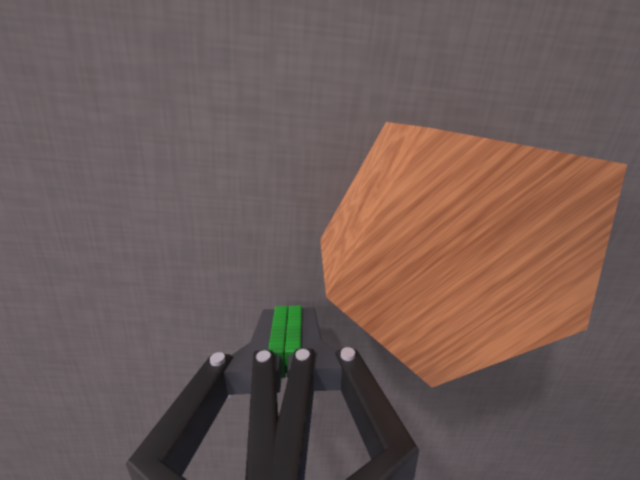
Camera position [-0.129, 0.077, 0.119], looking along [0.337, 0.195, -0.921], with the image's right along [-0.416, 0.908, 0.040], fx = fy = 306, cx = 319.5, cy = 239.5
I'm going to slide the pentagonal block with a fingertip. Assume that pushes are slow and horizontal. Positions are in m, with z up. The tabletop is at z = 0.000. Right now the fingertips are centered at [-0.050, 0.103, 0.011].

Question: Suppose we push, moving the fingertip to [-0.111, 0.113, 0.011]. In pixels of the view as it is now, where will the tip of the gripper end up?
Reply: [376, 203]

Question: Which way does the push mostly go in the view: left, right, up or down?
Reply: up

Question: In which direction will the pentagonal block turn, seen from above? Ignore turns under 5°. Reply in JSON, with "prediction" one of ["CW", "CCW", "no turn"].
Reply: {"prediction": "CW"}

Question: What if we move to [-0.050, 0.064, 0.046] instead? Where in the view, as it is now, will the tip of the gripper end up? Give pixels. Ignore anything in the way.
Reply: [159, 349]

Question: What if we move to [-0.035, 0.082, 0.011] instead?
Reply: [229, 329]
